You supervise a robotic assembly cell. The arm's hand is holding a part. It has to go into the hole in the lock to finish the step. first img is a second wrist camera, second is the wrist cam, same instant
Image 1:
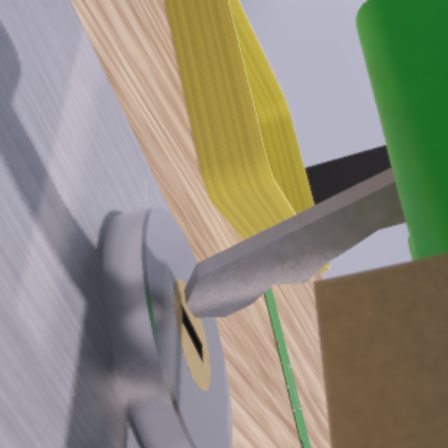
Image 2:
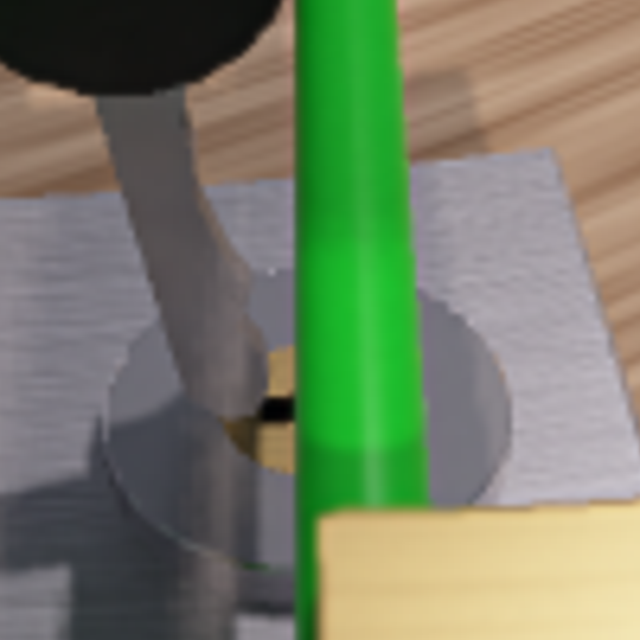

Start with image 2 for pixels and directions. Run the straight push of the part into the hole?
No. Swing the part's back end 8 deg to the right and 7 deg nearer to the camera, pivoting on its tip. Roll it 6 deg anticlockwise, as seen from its back end. Shift the part 5.0 mm to the right. Then slide it straight in.
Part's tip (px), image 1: [189, 304]
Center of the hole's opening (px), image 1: [192, 334]
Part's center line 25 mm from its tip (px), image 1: [386, 207]
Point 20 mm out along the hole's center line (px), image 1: [357, 291]
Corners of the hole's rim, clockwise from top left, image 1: [181, 303], [202, 345], [202, 364], [181, 322]
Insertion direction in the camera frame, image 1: [-0.95, 0.28, 0.14]
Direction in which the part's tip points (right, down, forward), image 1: [-0.89, 0.45, 0.11]
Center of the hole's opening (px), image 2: [306, 408]
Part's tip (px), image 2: [241, 405]
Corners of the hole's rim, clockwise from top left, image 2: [256, 398], [353, 388], [357, 417], [259, 427]
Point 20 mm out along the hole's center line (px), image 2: [297, 241]
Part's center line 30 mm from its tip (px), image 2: [155, 111]
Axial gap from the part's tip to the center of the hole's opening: 1.4 mm
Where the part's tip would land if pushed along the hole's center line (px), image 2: [242, 415]
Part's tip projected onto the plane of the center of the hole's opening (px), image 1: [178, 307]

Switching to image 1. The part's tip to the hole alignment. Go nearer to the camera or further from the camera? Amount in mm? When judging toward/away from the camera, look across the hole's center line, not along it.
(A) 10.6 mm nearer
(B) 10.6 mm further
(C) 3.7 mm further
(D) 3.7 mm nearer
C
